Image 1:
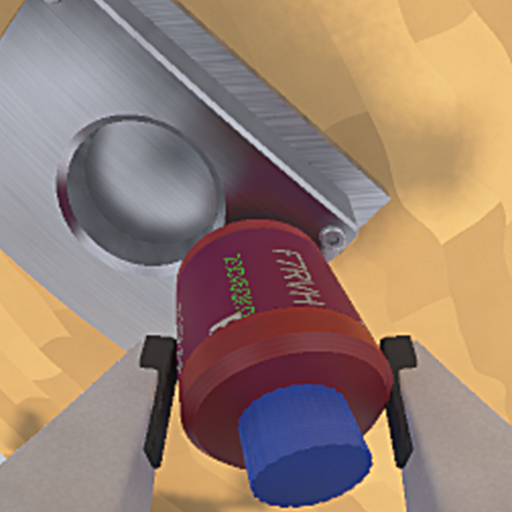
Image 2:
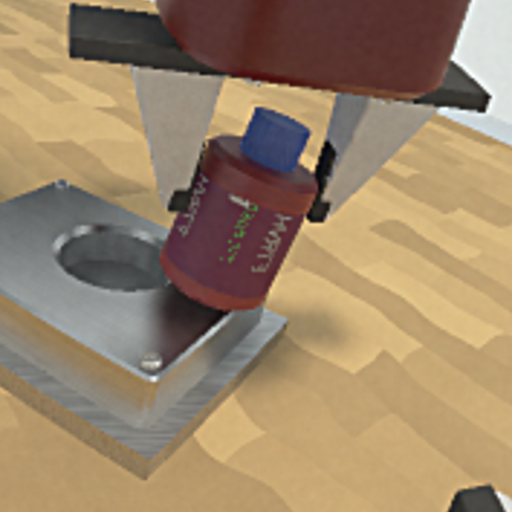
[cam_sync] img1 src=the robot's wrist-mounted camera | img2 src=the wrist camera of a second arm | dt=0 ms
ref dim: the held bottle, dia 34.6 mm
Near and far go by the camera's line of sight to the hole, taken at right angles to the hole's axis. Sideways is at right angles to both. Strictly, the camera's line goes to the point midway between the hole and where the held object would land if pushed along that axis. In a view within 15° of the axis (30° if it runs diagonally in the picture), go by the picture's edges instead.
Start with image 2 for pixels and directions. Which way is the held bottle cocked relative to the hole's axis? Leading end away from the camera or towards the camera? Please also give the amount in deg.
towards, 4°
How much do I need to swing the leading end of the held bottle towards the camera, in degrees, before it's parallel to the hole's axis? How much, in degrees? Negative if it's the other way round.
-4
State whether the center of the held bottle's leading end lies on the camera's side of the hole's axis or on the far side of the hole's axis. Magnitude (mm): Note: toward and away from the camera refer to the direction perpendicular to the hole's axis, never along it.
camera's side, 10.7 mm
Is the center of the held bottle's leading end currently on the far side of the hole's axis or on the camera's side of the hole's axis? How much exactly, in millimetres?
camera's side, 10.7 mm
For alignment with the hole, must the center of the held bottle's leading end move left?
yes
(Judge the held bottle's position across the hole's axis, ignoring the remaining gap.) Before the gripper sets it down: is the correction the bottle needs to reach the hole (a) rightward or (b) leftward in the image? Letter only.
b
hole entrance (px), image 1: (136, 201)
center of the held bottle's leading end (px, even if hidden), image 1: (251, 281)
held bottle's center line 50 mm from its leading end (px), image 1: (305, 456)
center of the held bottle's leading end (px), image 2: (209, 281)
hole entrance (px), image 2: (116, 255)
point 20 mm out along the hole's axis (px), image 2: (125, 200)
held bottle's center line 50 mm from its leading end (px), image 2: (277, 133)
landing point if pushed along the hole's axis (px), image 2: (207, 290)
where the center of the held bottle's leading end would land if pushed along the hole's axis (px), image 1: (252, 274)
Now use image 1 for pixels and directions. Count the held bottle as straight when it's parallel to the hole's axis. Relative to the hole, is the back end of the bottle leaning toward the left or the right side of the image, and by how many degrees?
Toward the right side, 11 degrees
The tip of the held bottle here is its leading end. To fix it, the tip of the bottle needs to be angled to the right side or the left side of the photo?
It needs to be angled to the right side.
